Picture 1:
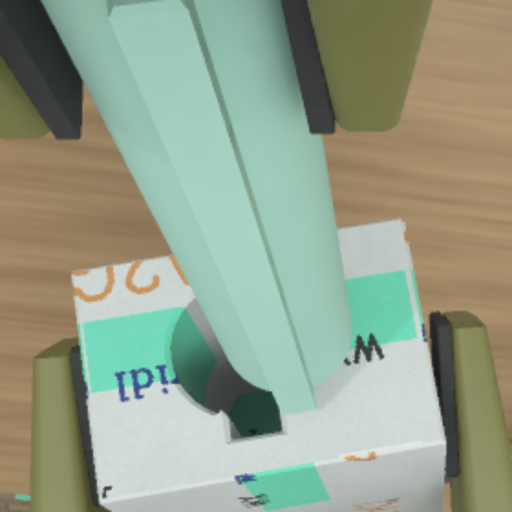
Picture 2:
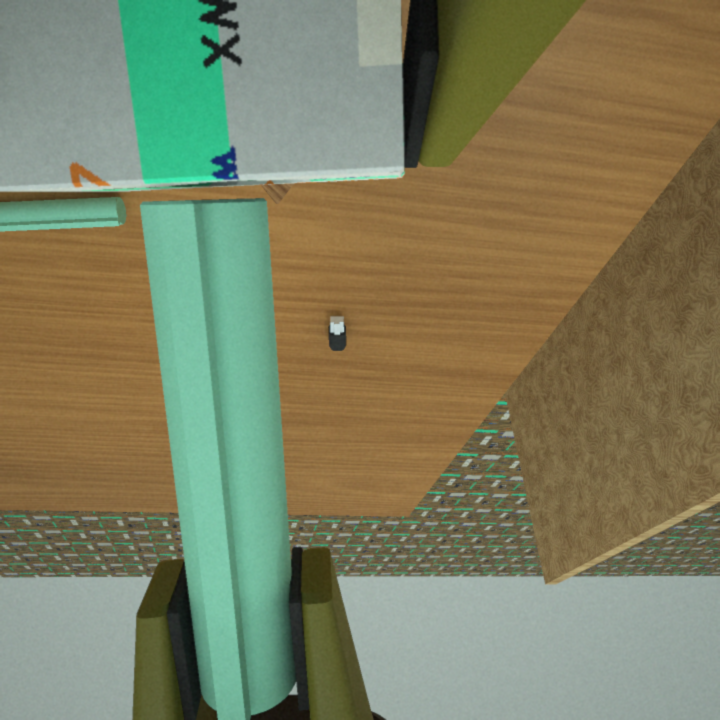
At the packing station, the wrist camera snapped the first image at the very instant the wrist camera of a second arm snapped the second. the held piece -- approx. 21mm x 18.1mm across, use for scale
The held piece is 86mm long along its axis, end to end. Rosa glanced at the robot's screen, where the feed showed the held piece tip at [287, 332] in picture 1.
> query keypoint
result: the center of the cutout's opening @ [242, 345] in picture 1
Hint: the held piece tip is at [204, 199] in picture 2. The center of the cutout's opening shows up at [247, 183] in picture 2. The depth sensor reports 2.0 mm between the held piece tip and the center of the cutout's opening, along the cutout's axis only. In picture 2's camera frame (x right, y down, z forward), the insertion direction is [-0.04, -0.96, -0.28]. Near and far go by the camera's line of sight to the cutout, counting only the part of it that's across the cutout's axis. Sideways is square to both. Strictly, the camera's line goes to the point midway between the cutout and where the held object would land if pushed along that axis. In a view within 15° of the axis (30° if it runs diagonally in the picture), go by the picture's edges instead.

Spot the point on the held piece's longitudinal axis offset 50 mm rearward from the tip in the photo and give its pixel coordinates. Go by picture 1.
[226, 146]
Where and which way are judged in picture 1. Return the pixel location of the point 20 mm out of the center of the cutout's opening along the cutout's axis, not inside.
[214, 290]
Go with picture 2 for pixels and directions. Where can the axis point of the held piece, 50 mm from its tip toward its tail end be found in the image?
[233, 504]
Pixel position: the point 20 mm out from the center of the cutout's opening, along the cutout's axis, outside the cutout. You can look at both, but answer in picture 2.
[259, 319]
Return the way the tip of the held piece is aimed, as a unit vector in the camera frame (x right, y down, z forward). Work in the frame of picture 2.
[-0.03, -0.96, -0.28]
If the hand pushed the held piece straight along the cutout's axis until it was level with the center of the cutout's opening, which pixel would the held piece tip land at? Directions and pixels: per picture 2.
[202, 185]
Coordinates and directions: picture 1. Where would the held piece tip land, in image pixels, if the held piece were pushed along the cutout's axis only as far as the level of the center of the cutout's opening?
[289, 336]
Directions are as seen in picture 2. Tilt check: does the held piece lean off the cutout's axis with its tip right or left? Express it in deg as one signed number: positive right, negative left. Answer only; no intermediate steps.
+0.9
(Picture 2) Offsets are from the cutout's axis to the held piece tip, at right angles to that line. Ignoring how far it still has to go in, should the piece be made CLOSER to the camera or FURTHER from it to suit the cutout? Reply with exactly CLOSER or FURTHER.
CLOSER
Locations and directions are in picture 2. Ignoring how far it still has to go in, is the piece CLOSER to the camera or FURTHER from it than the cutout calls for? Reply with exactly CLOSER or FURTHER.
FURTHER
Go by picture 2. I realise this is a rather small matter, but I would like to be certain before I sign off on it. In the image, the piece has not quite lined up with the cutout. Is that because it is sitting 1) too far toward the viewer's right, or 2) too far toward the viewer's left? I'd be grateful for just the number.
2
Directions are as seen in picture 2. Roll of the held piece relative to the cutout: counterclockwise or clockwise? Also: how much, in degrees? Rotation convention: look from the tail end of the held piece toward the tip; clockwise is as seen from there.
clockwise, 0.7°
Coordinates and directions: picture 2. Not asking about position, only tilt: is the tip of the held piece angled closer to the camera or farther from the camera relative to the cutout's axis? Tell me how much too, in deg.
closer, 0.2°
